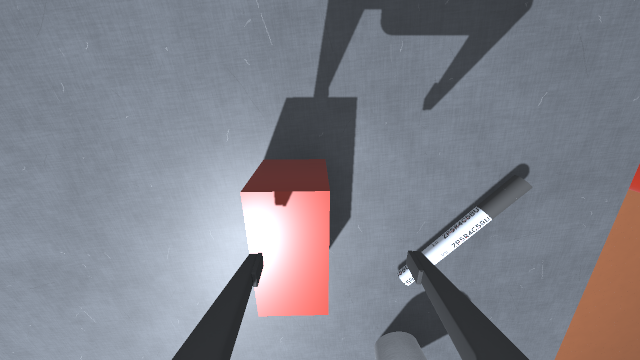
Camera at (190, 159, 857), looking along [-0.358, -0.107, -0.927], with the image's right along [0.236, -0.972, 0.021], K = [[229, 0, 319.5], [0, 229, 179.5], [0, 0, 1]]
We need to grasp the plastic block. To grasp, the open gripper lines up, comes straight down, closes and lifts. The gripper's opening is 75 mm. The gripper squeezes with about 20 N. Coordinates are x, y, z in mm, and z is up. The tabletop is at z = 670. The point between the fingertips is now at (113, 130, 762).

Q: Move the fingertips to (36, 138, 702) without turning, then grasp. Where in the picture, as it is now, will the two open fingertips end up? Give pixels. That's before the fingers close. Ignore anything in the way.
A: (255, 277) and (340, 276)

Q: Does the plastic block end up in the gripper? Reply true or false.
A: true
